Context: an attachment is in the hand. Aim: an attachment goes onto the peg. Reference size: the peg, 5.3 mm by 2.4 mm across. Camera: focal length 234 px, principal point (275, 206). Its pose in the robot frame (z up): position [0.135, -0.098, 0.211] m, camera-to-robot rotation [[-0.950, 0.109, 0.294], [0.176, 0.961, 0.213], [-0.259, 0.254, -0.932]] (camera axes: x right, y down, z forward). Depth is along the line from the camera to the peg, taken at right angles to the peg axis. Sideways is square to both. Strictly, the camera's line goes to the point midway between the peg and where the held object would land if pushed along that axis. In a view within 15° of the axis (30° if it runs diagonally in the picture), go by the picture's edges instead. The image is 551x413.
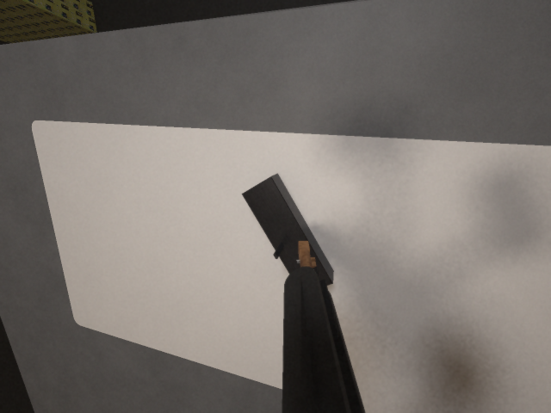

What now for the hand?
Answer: Swing the attachment's rear end 16.5° left and 4.3° to the near side, pivoting on its leading end. Turn it 30.8° counterclockwise, as seen from its rear end. Move the attachment 16.0 mm left and 20.7 mm to the far side. Then slide it straight on.
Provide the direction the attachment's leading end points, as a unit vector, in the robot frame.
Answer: [0.20, -0.21, -0.96]
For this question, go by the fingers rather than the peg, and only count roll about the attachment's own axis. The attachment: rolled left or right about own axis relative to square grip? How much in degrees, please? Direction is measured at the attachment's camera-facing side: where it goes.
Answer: 30.1° right
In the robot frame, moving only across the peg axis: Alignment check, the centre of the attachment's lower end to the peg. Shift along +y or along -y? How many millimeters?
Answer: 8.9 mm +y
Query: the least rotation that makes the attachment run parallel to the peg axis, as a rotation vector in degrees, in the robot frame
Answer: [12, 12, 0]
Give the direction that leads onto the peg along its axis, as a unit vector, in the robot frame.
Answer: [0.00, 0.00, -1.00]
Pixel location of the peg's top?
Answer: (275, 256)
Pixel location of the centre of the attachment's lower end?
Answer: (303, 246)
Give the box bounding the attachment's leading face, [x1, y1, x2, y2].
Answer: [298, 240, 308, 252]
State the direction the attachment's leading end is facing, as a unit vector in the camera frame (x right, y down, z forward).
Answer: [0.02, -0.43, 0.90]
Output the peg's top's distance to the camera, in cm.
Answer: 19.2 cm
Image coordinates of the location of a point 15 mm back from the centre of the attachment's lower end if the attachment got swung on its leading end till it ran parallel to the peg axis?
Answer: (300, 255)
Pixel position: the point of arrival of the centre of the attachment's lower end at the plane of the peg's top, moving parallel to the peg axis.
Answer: (303, 244)
